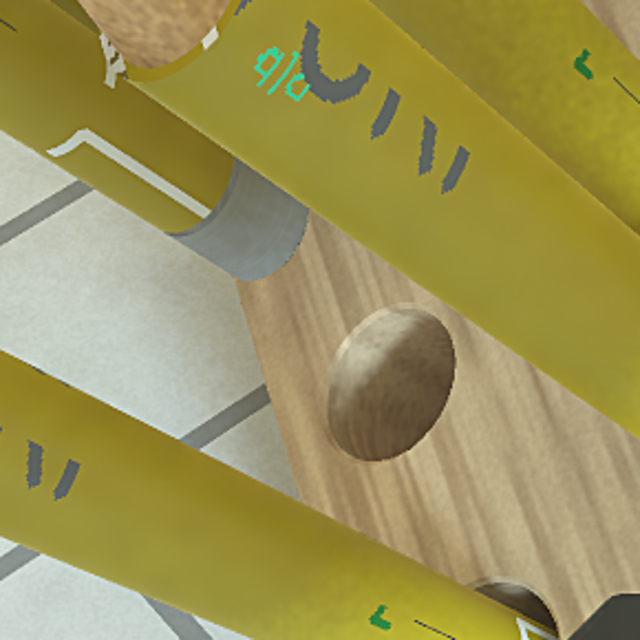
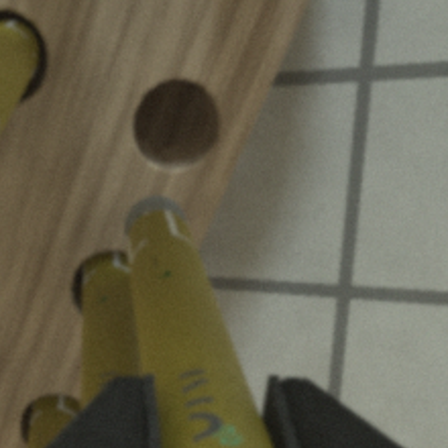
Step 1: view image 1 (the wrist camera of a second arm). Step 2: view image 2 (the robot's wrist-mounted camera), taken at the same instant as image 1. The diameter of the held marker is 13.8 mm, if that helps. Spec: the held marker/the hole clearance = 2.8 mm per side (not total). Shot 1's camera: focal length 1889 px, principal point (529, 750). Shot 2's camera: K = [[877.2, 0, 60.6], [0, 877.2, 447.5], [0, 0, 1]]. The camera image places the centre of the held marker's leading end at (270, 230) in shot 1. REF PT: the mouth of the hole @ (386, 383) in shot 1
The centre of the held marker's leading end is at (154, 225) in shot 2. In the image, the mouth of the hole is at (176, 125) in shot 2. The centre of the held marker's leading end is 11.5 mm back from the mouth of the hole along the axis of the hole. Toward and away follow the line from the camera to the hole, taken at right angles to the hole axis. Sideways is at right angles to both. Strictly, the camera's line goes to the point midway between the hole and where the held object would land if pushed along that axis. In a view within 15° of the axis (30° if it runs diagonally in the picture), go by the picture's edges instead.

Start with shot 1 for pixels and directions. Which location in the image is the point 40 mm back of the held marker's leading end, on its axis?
(10, 56)

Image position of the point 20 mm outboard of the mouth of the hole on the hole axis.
(275, 313)

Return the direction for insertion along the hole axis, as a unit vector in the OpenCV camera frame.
[0.56, 0.23, 0.80]

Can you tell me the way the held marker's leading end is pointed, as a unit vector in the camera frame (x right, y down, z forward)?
[0.56, 0.23, 0.80]

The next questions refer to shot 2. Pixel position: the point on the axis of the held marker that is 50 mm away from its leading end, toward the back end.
(173, 300)

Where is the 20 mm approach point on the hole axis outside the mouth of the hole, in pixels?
(184, 141)

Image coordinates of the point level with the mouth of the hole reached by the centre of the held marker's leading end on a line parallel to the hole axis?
(151, 213)

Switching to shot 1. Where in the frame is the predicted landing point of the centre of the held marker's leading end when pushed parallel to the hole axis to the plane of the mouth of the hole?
(331, 271)

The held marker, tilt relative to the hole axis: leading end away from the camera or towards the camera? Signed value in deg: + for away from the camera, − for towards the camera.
0

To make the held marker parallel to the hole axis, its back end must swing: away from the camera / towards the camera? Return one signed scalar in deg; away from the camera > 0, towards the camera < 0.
0

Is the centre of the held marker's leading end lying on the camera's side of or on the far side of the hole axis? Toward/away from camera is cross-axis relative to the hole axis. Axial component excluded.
Far side

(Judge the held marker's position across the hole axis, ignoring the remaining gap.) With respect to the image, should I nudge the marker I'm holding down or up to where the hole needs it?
down

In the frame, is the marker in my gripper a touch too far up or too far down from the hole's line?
up
